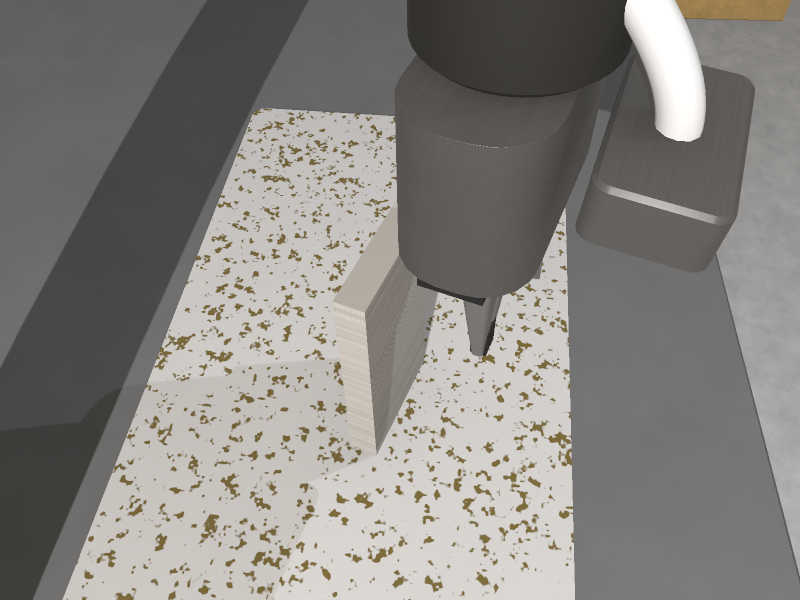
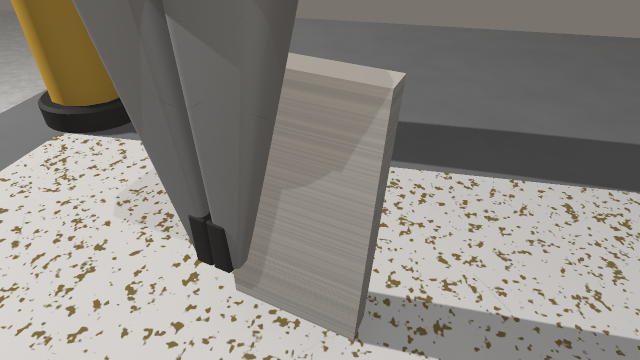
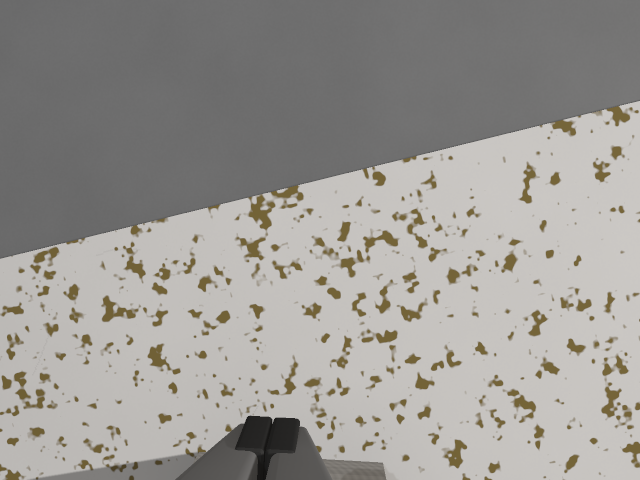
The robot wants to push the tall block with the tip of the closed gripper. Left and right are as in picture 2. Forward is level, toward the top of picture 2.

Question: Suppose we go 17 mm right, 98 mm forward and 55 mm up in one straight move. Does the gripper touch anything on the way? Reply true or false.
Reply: true
